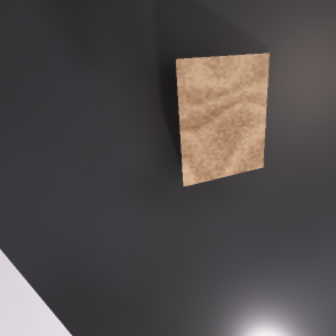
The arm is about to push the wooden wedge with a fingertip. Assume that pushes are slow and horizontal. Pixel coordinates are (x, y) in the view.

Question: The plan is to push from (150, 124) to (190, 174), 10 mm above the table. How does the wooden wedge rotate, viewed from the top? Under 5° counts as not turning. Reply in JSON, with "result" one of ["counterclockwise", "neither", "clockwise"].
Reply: {"result": "counterclockwise"}
